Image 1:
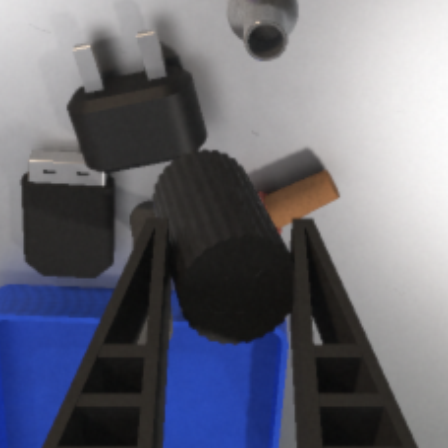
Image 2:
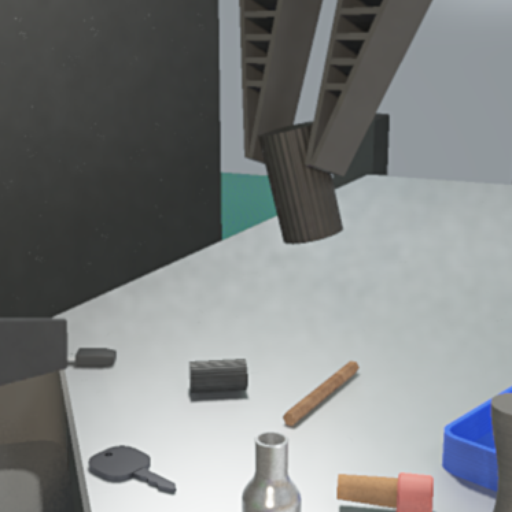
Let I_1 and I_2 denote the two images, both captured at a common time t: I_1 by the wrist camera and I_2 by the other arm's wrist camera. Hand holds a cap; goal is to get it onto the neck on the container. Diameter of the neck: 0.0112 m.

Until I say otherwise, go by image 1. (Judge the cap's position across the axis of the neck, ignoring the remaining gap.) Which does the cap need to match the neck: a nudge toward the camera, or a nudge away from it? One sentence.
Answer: It needs a nudge toward the camera.
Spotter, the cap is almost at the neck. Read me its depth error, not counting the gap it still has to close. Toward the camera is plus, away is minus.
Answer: -1.0 mm
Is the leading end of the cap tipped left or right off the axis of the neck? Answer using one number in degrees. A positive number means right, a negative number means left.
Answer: -12
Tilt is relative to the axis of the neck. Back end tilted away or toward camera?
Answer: toward
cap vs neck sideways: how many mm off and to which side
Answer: 14.2 mm, left
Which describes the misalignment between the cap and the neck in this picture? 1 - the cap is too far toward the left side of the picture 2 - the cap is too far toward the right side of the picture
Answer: 1
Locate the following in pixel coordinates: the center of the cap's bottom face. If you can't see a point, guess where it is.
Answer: (202, 195)
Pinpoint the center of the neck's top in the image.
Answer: (265, 41)
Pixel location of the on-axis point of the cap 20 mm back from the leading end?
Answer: (223, 250)
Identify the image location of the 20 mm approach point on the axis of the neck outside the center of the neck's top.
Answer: (269, 73)
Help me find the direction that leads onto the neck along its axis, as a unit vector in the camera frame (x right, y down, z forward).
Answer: [0.00, -0.42, 0.91]
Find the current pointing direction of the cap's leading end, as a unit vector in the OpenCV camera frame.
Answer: [-0.20, -0.31, 0.93]
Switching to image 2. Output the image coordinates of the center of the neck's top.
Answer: (271, 438)
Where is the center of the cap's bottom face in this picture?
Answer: (313, 235)
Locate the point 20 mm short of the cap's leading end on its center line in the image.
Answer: (298, 169)
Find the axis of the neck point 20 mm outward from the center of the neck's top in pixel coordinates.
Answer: (271, 382)
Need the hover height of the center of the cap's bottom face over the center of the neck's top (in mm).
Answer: 70.2
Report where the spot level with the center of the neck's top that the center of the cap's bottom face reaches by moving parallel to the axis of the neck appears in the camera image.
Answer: (309, 451)
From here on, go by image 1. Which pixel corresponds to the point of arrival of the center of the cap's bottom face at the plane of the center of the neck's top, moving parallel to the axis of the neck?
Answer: (210, 46)
